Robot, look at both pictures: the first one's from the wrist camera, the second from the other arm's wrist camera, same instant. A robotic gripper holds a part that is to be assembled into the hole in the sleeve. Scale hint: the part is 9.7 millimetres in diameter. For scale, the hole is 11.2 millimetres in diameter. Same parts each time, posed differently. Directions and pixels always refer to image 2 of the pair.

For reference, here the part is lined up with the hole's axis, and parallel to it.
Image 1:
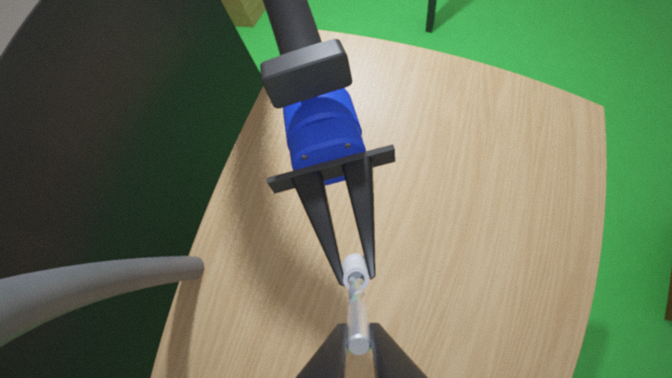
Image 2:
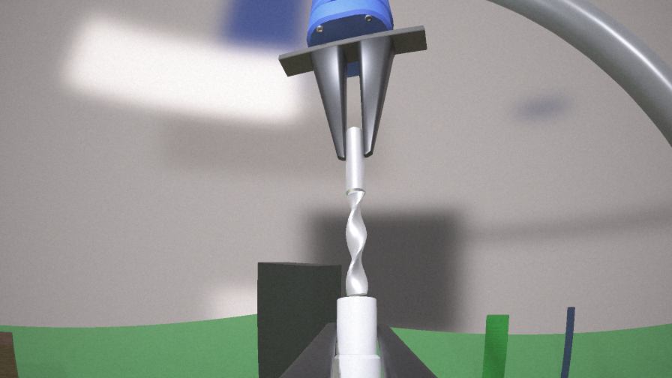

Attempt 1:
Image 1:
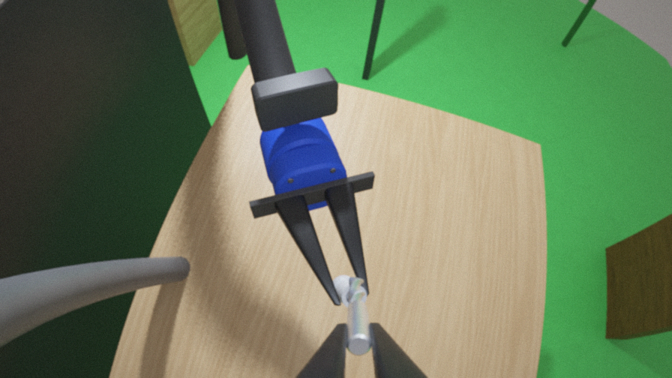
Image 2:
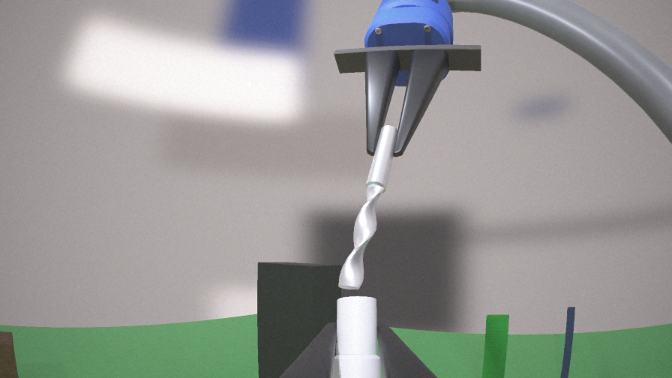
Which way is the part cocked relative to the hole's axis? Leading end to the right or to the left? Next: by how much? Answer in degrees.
Left, 15 deg
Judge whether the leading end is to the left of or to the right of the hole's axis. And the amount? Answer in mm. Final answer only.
Left, 3.4 mm

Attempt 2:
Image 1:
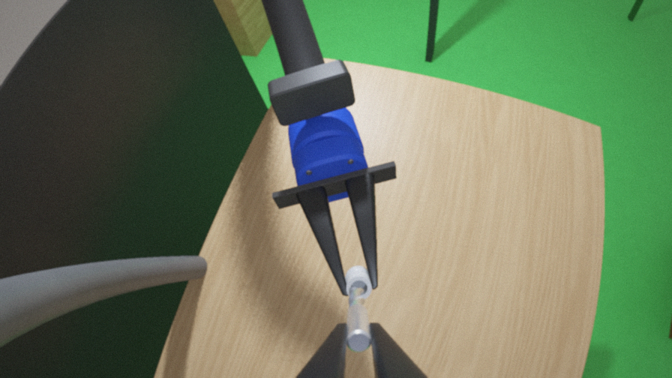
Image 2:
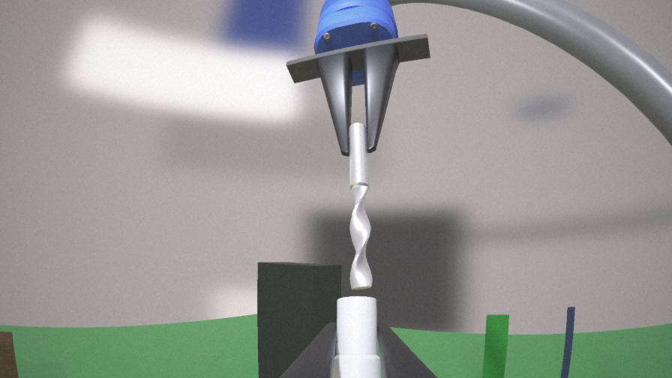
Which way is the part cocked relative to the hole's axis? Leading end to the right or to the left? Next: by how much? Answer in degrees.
0 deg
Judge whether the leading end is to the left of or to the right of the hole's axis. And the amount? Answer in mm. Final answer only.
Right, 1.9 mm

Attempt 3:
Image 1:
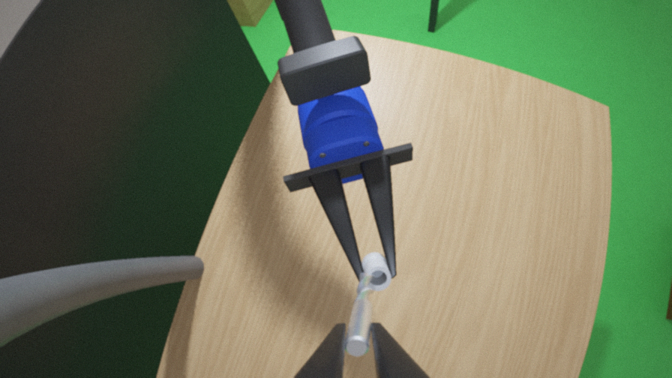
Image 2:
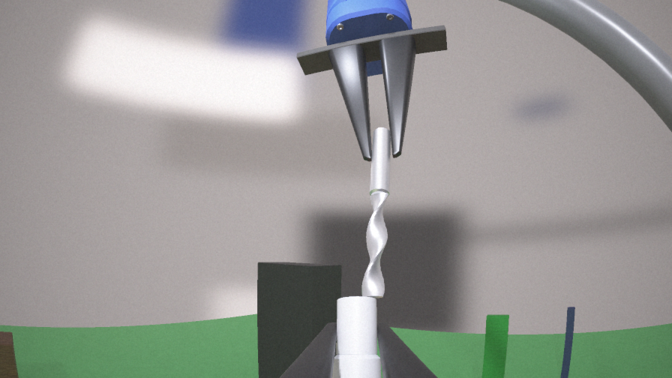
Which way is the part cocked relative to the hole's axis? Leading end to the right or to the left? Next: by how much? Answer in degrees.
Left, 6 deg
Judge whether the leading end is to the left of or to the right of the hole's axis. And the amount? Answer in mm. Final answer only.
Right, 6.6 mm

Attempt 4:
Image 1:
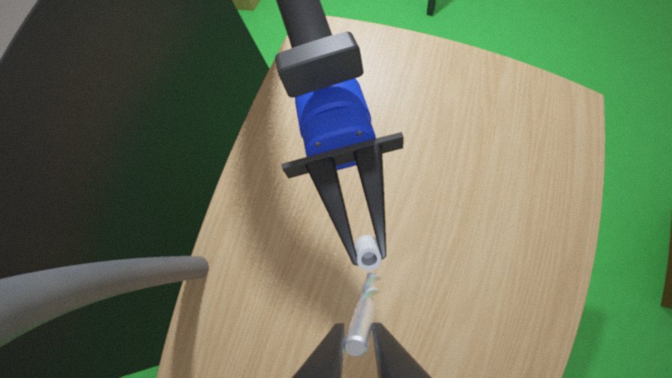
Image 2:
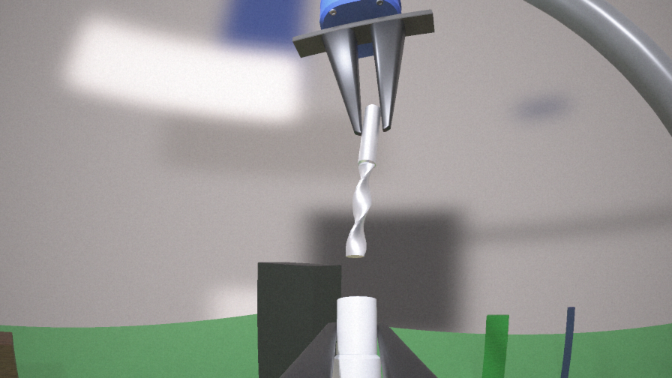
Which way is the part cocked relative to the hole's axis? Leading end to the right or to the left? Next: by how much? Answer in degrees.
Left, 8 deg
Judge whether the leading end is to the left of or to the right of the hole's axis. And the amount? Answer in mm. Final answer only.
Left, 0.8 mm

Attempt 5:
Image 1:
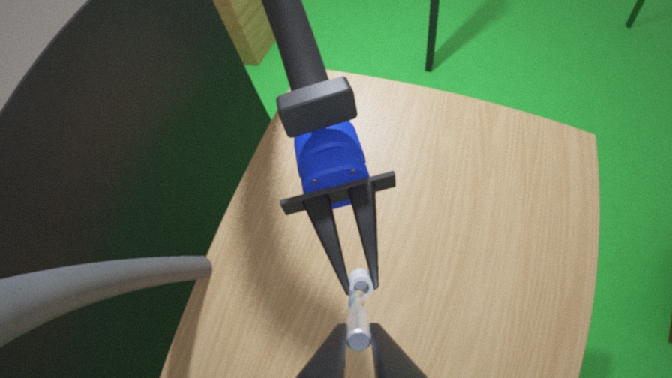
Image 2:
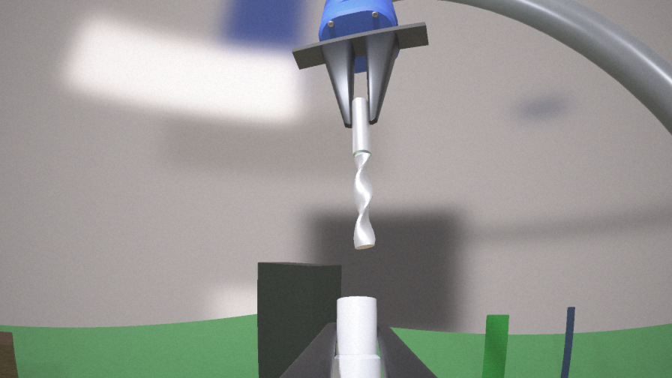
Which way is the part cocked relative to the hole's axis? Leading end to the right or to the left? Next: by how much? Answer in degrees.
0 deg
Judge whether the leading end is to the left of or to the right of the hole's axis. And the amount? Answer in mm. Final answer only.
Right, 3.6 mm
